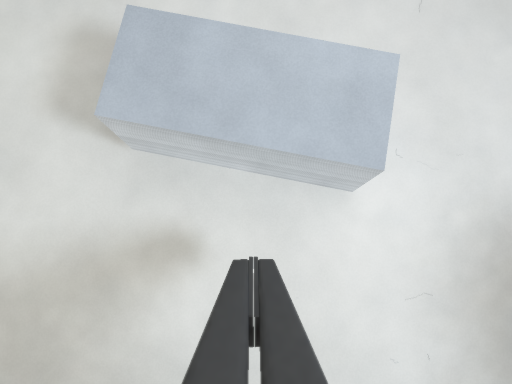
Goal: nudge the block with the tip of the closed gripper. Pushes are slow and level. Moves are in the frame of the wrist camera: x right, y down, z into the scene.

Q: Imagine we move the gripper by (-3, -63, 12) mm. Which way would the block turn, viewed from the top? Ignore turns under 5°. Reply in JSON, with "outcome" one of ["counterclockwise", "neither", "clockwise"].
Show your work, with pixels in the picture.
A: The push goes from (253, 270) to (247, 107).
In the picture, it goes mostly up.
The center of mass is at (250, 107). Projected to the push's height, it's at (250, 97).
The push's line passes through the center of mass.
Pushing up, through the center of mass, slides it with almost no turn.
Answer: {"outcome": "neither"}
